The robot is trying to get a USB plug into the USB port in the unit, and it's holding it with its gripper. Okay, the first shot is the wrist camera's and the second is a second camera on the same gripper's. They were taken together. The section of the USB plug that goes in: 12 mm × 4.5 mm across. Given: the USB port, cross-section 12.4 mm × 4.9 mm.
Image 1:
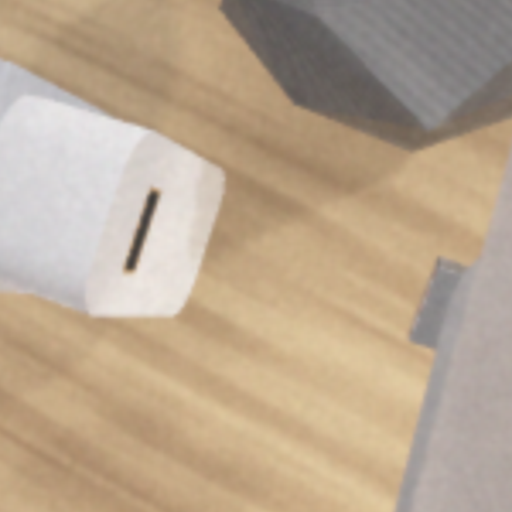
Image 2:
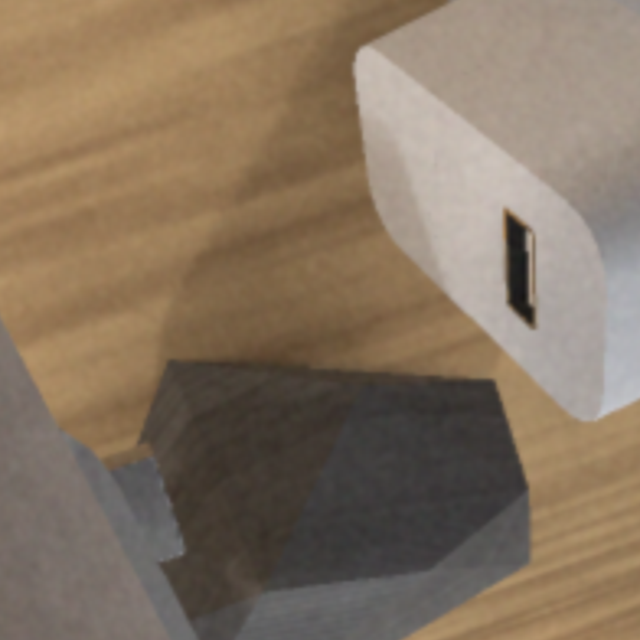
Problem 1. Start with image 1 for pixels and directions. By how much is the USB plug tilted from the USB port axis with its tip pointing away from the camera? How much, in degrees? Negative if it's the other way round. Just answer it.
-11
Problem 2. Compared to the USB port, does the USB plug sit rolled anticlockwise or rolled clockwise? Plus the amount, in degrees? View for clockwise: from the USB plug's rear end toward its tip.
anticlockwise, 23°
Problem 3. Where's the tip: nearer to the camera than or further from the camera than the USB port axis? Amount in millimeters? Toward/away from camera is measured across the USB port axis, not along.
nearer, 4.0 mm
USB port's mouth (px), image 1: [141, 231]
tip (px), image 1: [422, 298]
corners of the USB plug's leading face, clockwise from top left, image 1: [438, 254], [438, 266], [407, 342], [408, 328]
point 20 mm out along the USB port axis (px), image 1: [264, 272]
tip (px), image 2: [168, 497]
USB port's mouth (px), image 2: [520, 270]
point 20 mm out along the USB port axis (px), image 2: [344, 355]
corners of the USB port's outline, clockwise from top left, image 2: [505, 210], [532, 232], [534, 327], [509, 304]
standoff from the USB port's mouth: 43.2 mm
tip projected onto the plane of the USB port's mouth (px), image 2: [542, 317]
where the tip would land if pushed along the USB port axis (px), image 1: [141, 203]
